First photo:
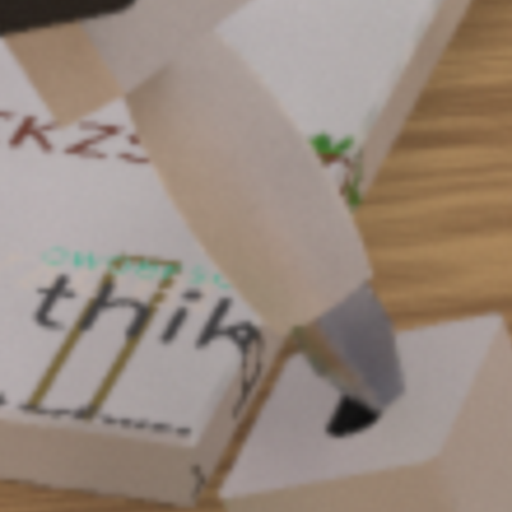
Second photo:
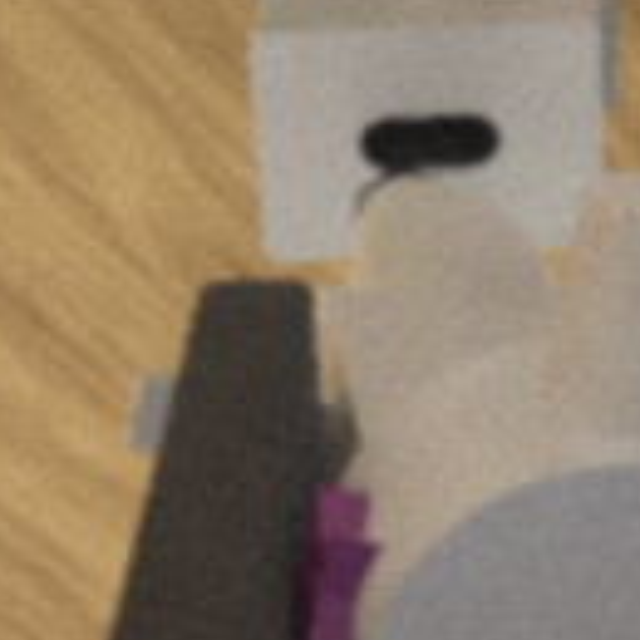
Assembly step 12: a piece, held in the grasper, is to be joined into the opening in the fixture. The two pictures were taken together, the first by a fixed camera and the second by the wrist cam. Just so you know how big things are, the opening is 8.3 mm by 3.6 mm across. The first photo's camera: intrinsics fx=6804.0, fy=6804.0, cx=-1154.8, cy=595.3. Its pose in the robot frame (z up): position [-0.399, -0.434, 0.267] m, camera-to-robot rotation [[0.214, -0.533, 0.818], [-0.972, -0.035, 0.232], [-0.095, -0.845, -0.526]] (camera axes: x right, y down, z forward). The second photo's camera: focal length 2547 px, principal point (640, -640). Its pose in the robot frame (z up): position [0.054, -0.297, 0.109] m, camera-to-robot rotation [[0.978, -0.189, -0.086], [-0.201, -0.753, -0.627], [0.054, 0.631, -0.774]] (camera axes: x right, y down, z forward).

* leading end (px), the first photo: (389, 402)
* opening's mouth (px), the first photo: (361, 405)
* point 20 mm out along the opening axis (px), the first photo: (266, 157)
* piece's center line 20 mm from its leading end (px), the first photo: (233, 161)
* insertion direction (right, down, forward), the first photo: [0.41, 0.84, 0.35]
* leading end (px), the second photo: (408, 184)
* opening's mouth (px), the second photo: (429, 142)
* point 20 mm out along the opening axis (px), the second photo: (420, 372)
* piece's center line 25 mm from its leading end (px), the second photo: (474, 346)
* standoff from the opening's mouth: 0.5 mm
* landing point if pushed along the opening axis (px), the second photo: (409, 179)
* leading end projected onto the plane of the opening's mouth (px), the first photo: (391, 408)
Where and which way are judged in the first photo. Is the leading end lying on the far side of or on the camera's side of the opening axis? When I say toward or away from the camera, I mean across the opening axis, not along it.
camera's side
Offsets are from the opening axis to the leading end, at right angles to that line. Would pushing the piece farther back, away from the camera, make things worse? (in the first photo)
No
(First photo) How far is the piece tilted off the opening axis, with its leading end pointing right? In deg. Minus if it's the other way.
11
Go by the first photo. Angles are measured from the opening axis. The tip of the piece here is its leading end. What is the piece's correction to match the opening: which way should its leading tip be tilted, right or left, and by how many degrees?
Left, 11 degrees
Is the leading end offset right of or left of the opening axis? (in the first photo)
right
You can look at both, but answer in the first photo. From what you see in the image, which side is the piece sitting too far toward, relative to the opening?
The right
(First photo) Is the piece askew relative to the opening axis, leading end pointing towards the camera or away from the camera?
towards
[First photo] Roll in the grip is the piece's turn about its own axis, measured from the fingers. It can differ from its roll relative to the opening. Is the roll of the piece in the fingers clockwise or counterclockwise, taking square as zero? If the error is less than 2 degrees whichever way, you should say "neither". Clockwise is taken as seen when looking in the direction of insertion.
clockwise
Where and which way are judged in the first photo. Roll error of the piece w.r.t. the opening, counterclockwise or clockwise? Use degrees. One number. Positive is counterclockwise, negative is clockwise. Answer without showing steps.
-16
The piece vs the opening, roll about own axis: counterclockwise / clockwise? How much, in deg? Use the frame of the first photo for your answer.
16 degrees clockwise
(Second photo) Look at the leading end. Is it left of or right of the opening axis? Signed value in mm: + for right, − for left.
-1.1
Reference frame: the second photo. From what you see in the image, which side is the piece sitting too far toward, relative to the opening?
The left
